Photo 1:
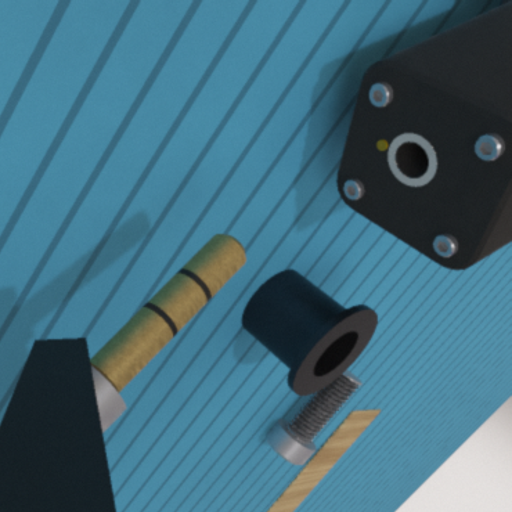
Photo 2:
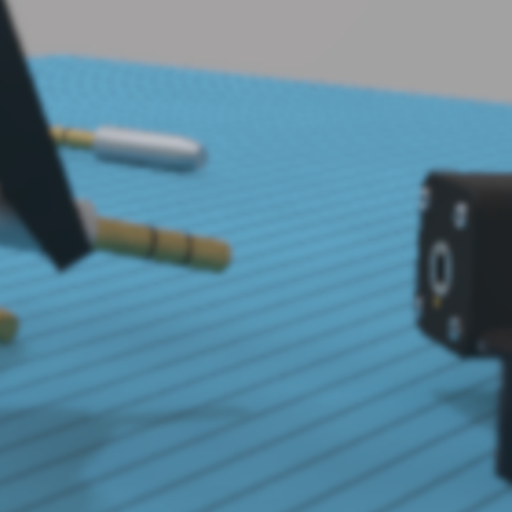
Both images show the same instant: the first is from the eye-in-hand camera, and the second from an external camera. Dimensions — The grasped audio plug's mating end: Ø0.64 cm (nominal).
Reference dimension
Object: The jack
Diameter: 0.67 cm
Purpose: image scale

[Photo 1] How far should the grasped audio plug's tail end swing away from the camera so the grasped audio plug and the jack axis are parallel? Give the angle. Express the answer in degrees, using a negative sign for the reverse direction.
-3
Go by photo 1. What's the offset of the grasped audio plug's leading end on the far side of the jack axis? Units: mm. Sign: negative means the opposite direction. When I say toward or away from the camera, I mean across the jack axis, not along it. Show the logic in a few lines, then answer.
Photo 1: tip at (233, 245), jack at (411, 160)
Photo 2: tip at (225, 258), jack at (440, 268)
Let g be the gap along the axis, d the offset away from photo 1's camera, and s the offset downward in photo 1
s ≈ -1.1 mm
In photo 1 it looks 26.1 mm out along the axis: 0.68 g + 0.73 d = 26.1
In photo 2 it looks 39.1 mm out along the axis: 0.94 g - 0.23 d - 0.26 s = 39.1
Solving: g = 40.8 mm, d = -2.2 mm
Answer: -2.2
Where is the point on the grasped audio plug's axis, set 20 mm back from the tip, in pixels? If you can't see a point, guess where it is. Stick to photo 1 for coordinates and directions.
(145, 334)
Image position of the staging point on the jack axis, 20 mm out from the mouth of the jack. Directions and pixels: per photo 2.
(338, 266)
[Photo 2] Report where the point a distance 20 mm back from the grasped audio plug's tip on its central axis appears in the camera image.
(131, 240)
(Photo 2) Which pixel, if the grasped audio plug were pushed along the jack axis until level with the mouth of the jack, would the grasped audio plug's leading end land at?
(436, 262)
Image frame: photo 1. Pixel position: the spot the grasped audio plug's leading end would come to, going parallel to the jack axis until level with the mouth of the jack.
(419, 149)
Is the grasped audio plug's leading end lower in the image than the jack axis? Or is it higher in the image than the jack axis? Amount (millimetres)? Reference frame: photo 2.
1.1 mm higher
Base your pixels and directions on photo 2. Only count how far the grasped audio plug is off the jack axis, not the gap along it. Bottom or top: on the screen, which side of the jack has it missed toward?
top
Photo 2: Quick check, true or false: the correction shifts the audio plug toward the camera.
True
